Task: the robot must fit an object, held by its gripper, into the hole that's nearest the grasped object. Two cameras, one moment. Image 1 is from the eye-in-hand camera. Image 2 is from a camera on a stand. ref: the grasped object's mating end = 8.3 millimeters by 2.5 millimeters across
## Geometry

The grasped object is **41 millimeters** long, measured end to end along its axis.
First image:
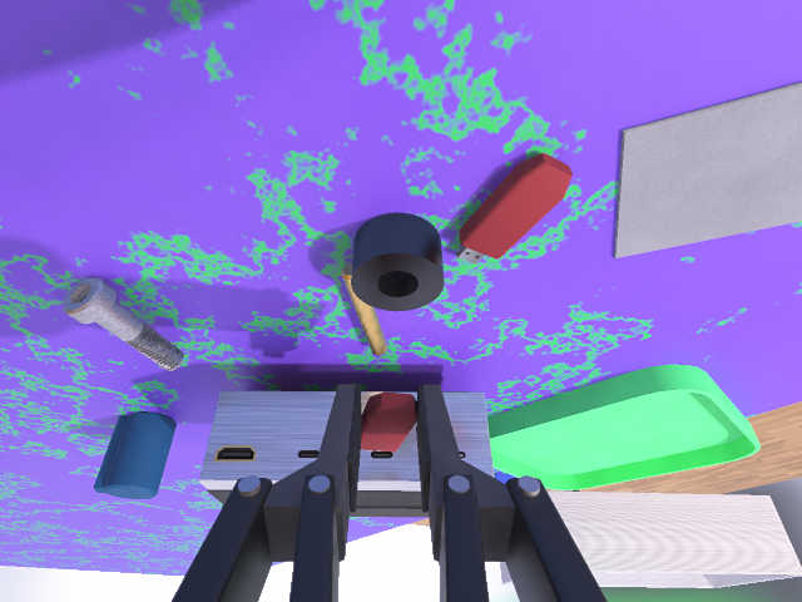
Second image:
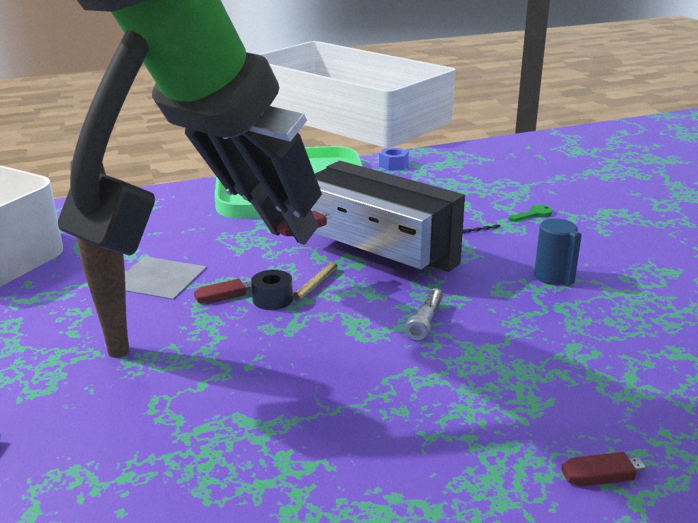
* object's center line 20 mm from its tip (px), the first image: [383, 427]
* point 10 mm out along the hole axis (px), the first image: [381, 445]
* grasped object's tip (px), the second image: [328, 214]
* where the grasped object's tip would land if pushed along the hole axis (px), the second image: [345, 205]
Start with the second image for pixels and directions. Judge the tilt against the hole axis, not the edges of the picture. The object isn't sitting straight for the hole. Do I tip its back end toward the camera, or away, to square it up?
Toward
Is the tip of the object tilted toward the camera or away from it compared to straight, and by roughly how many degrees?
Toward the camera, 9.8°
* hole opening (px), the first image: [381, 454]
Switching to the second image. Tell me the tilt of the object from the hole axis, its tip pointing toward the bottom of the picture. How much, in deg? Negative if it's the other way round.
6.9
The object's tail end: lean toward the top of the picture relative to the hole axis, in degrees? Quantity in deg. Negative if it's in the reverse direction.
6.9
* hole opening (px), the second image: [342, 209]
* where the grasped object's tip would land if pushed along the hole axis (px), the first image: [373, 464]
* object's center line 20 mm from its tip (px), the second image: [305, 222]
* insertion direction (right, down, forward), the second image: [0.61, -0.38, 0.70]
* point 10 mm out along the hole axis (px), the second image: [333, 214]
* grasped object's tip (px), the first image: [372, 447]
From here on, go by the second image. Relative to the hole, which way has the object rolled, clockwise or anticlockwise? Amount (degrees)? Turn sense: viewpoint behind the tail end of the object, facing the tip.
0.4 degrees anticlockwise
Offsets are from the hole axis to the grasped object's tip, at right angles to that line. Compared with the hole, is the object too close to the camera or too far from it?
Too close
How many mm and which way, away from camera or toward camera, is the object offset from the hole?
4.8 mm toward the camera.
